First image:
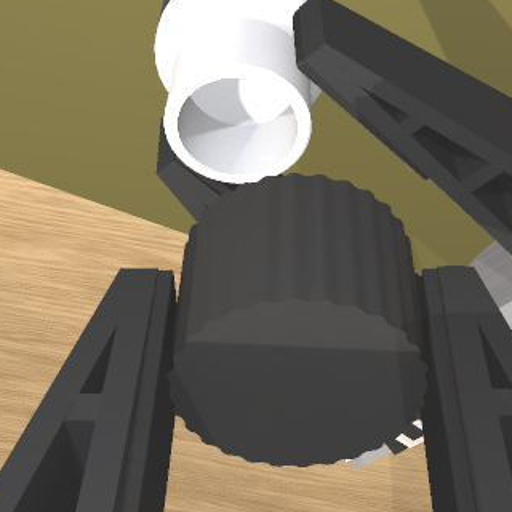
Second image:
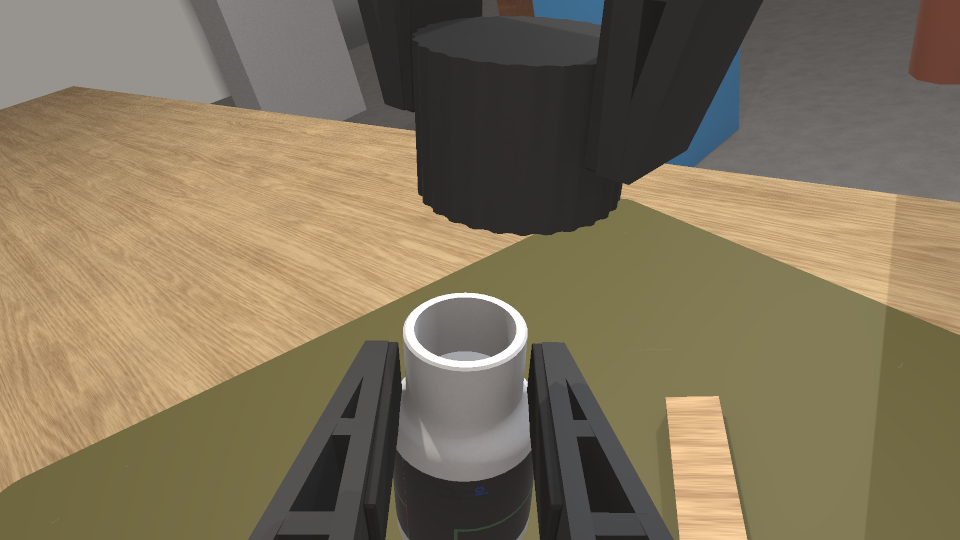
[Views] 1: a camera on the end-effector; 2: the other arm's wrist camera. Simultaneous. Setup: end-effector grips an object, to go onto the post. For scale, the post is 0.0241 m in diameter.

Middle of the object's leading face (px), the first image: (298, 261)
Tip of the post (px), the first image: (237, 128)
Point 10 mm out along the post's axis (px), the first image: (234, 165)
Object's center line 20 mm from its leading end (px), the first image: (298, 377)
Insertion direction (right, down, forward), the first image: [-0.03, -0.62, 0.78]
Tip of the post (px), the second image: (465, 327)
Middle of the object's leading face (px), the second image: (518, 186)
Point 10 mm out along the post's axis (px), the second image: (466, 284)
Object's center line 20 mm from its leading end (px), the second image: (526, 52)
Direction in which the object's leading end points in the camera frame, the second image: [-0.02, 0.84, 0.55]
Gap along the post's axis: 32.4 mm
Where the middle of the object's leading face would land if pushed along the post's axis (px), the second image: (507, 347)
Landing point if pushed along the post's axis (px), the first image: (298, 123)
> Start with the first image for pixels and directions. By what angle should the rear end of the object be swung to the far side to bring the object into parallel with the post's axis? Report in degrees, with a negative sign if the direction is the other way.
0
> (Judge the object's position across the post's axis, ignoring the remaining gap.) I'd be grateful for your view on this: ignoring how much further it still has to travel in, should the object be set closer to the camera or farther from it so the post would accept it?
farther
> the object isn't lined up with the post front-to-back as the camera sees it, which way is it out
forward, toward the camera
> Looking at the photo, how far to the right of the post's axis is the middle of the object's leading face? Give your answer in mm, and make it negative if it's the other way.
9.8
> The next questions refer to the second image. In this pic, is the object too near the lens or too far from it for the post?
Too near
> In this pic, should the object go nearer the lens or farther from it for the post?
Farther
